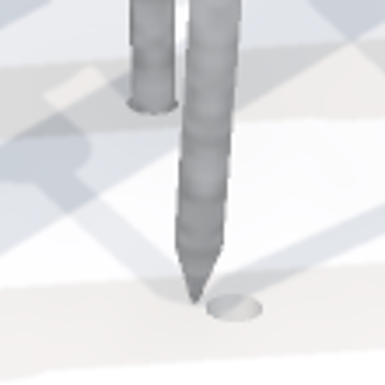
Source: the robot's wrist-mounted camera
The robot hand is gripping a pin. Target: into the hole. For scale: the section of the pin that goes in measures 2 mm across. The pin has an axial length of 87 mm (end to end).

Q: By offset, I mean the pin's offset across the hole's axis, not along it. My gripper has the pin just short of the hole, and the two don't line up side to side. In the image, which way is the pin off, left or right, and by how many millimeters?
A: Left, 2 mm

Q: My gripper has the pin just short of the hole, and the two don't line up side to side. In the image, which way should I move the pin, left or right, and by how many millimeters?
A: Right, 2 mm

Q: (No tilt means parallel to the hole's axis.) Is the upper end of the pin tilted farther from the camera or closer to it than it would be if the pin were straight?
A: closer

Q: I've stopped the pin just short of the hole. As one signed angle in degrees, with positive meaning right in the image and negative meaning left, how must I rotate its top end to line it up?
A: -3°

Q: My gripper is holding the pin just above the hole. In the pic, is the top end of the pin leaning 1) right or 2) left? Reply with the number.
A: 1
